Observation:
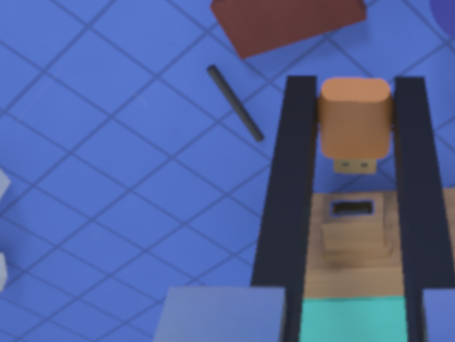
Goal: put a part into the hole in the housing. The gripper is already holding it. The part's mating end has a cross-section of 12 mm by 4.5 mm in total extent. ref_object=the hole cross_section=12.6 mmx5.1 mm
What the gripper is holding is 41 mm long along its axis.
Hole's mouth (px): [352, 208]
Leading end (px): [354, 166]
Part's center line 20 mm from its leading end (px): [355, 133]
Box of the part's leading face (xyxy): [334, 159, 375, 173]
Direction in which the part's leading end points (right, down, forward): [0.00, 0.57, 0.82]
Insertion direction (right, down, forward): [0.09, 0.80, 0.59]
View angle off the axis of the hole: 41 degrees
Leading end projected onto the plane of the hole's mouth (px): [360, 212]

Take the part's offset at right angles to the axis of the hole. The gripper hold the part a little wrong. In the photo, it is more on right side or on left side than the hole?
Right side

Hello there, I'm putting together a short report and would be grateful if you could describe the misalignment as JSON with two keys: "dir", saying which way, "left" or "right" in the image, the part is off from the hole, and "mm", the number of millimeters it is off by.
{"dir": "right", "mm": 2.3}

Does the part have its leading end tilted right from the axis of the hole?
No

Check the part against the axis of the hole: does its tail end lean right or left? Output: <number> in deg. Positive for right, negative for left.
3

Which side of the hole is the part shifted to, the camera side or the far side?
The camera side, 2.1 mm.

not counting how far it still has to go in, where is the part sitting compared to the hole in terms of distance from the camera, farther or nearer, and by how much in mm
nearer, 2.1 mm

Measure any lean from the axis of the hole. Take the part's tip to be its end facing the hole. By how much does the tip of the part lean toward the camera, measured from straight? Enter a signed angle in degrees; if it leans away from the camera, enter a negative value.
-19°

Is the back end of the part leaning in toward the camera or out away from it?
toward
